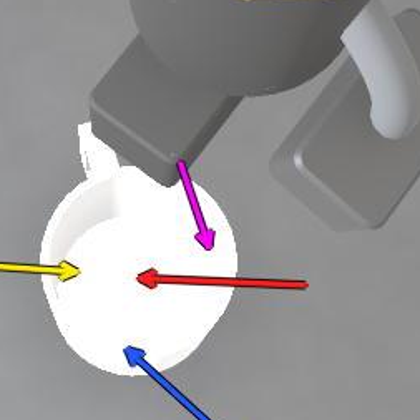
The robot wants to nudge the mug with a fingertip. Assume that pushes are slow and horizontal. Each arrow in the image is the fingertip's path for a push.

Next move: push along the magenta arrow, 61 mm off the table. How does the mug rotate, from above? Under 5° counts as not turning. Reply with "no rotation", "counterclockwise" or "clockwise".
clockwise
